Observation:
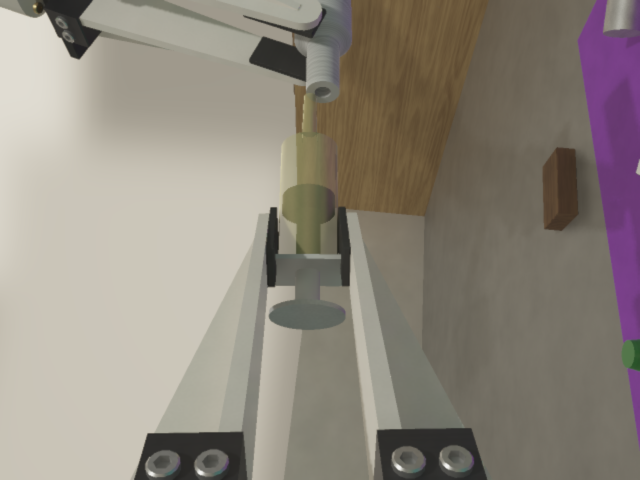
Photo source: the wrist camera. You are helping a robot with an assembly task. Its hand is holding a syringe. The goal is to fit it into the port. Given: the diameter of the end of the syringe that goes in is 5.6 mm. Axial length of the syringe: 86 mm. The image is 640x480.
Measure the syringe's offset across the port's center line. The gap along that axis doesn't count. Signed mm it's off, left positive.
4.6 mm

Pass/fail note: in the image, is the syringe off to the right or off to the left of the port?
Off to the left

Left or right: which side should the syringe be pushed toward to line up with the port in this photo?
right

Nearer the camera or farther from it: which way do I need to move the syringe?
Nearer the camera.

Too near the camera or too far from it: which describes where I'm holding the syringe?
Too far from it.
